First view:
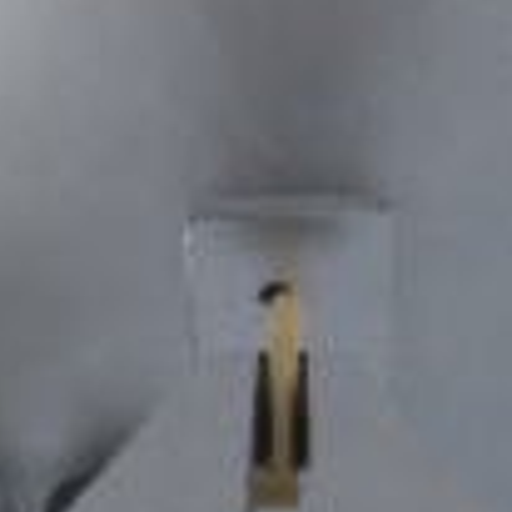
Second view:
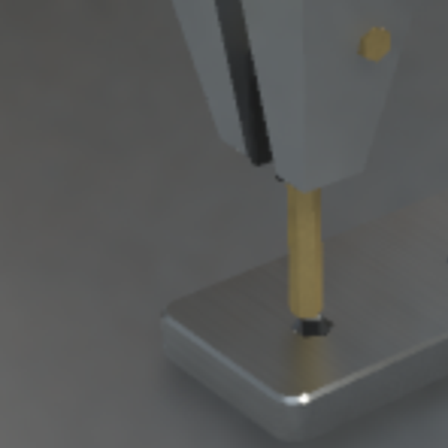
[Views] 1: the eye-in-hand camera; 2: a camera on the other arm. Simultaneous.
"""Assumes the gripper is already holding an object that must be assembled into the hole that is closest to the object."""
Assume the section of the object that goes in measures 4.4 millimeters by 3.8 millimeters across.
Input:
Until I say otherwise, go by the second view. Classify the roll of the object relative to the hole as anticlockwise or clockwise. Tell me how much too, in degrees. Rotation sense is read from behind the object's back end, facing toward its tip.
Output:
Can't tell exactly from this view: somewhere between 36° clockwise and 4° anticlockwise. I'd look again from closer, or from another side.
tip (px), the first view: (286, 303)
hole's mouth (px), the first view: (275, 297)
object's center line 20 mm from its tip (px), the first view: (284, 375)
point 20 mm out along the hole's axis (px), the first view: (272, 367)
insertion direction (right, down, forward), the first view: [0.00, -0.25, 0.97]
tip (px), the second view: (306, 311)
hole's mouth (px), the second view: (312, 326)
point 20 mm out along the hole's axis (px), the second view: (307, 194)
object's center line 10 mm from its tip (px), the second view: (305, 247)
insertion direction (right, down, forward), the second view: [-0.01, 0.85, 0.53]
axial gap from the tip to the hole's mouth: 1.3 mm
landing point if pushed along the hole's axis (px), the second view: (306, 320)
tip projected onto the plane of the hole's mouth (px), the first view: (286, 298)
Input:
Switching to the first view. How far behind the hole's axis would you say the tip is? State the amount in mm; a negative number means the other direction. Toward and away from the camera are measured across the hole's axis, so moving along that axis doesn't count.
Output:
0.2
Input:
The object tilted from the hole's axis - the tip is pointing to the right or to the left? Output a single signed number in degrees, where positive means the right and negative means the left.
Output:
0
